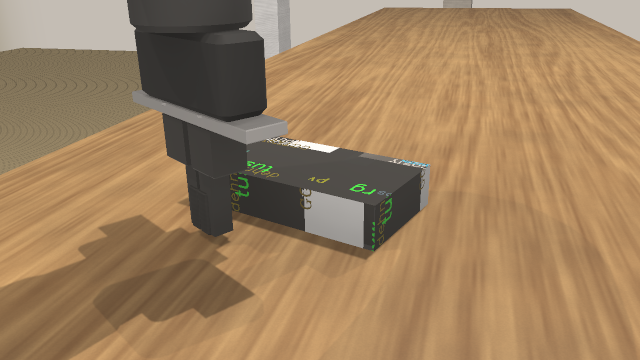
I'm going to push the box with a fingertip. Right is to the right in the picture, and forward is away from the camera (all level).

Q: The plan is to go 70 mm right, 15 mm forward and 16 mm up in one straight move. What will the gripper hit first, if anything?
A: The box
